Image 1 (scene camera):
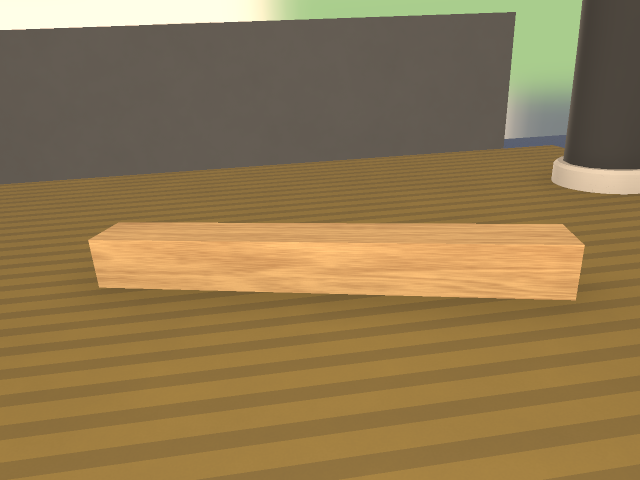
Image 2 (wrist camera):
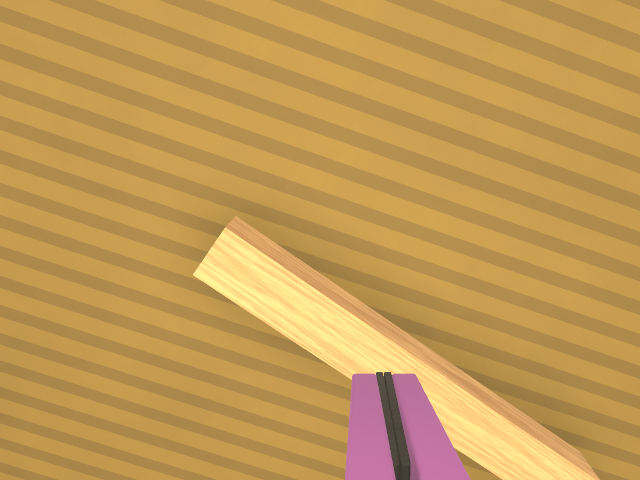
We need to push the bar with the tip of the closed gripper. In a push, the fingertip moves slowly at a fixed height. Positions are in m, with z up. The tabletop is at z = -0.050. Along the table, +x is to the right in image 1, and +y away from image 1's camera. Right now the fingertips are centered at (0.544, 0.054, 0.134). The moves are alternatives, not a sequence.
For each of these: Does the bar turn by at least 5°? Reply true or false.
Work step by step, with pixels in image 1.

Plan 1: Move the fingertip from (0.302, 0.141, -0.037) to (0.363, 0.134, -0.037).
Center of mass: (321, 257)
Path: (40, 258) to (134, 259)
The line of the push goes through the center of mass.
That leaves almost no lever to turn it.
Answer: false

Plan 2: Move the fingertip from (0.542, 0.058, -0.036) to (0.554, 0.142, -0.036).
Center of mass: (321, 257)
Path: (471, 307) to (449, 239)
Looking along the push, its line passes 0.074 m right of the center of mass.
Pushing on the right turns it counterclockwise.
Answer: true
